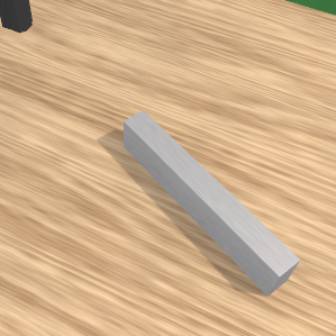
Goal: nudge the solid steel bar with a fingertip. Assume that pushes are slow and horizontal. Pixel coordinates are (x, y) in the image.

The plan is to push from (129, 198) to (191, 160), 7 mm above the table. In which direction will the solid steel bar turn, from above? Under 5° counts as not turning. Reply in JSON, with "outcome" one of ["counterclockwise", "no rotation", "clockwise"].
{"outcome": "clockwise"}
